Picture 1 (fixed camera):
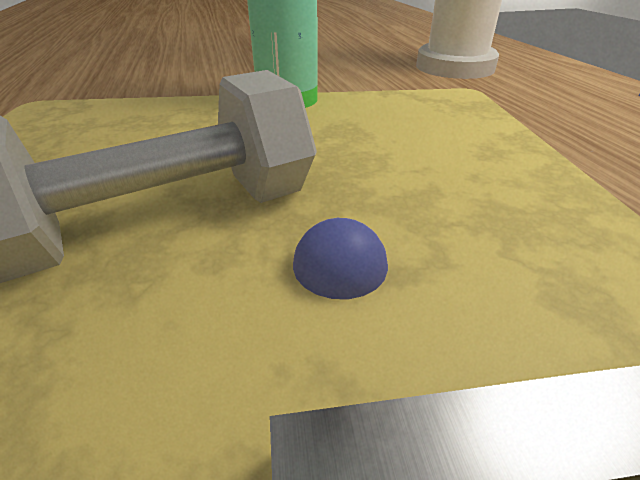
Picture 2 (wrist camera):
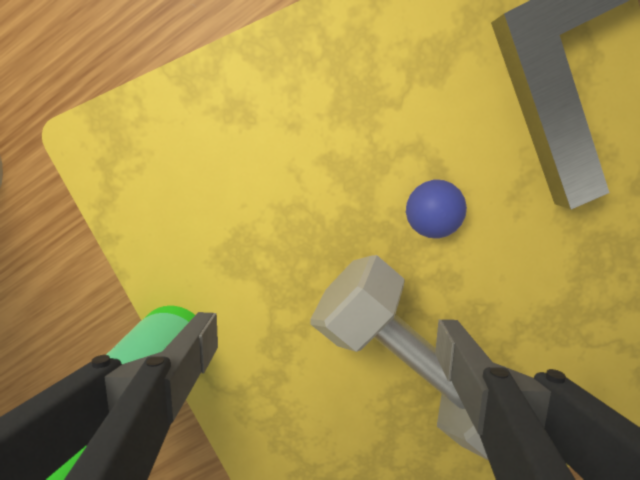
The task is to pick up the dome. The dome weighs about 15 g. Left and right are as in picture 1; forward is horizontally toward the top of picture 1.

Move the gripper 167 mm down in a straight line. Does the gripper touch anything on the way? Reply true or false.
false
